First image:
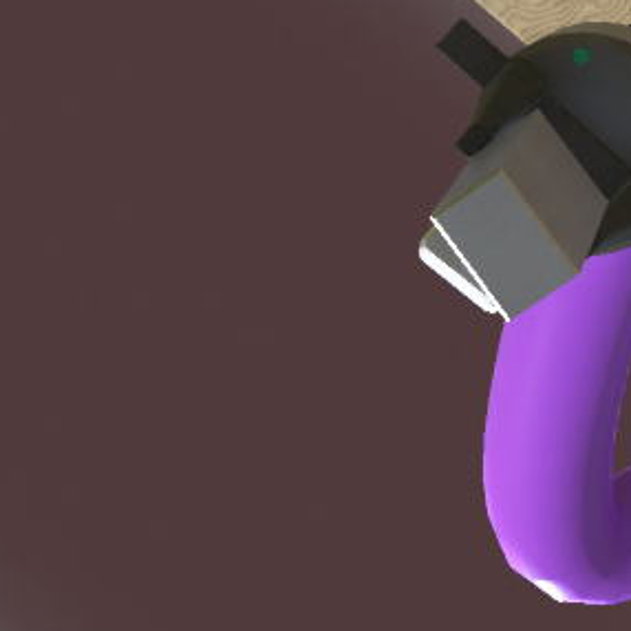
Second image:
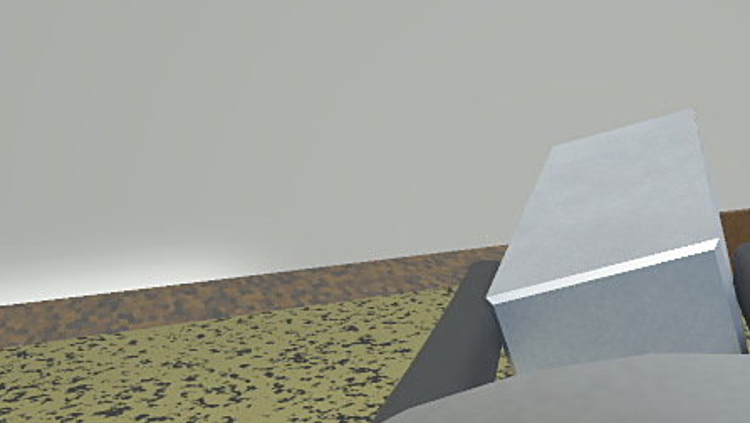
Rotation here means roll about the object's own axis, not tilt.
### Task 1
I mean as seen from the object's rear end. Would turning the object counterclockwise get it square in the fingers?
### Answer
no

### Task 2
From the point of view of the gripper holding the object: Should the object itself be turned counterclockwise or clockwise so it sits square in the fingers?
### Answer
clockwise

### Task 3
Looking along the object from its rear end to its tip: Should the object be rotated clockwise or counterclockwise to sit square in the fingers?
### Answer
clockwise
